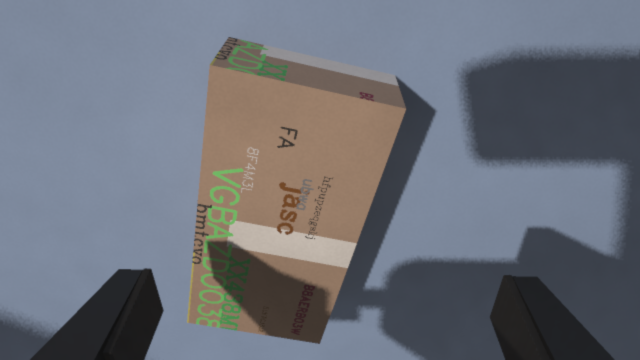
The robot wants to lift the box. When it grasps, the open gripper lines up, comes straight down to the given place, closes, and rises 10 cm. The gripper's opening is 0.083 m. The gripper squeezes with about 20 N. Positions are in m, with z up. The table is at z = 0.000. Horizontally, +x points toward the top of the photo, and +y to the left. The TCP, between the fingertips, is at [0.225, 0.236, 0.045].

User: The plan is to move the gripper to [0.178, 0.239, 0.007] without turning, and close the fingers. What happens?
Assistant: A finger hits the box on the way in.

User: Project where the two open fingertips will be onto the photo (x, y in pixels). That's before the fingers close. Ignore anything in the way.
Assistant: [208, 297] and [428, 301]

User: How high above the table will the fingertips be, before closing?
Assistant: 0.007 m
